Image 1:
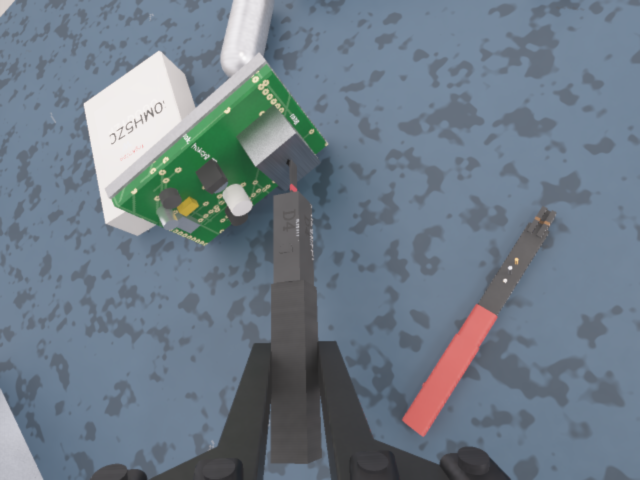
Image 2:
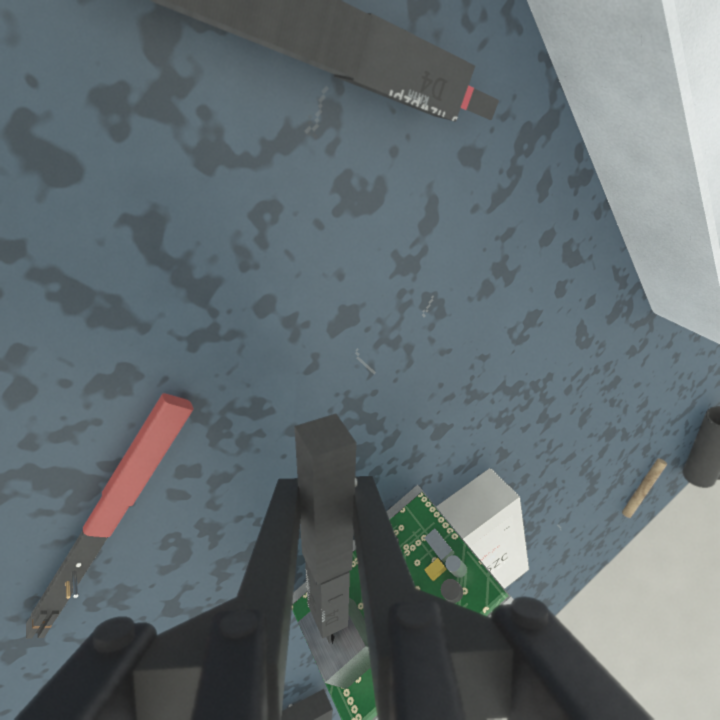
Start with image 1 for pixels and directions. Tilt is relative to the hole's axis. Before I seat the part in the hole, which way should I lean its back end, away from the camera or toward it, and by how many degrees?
Toward the camera, by 2 degrees.
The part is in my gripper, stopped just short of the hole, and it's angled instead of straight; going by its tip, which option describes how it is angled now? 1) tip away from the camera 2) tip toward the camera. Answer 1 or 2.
2
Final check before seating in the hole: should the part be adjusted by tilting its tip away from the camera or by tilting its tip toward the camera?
It should be adjusted by tilting its tip 2° away from the camera.
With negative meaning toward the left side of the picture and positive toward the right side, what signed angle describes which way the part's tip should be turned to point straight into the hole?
-31°
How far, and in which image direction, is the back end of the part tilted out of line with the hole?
31° to the left
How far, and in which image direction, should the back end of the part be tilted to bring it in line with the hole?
31° to the right
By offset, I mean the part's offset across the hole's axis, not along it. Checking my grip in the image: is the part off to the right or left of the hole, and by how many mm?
Right, 1 mm
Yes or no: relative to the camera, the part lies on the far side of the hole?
No
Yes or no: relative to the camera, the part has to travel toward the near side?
No
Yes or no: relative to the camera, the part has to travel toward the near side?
No
